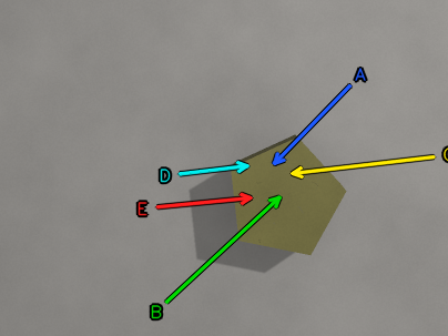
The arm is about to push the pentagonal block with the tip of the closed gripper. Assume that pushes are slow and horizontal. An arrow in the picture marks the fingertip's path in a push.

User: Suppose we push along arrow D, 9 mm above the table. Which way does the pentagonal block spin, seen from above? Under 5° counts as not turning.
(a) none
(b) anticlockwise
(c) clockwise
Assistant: c
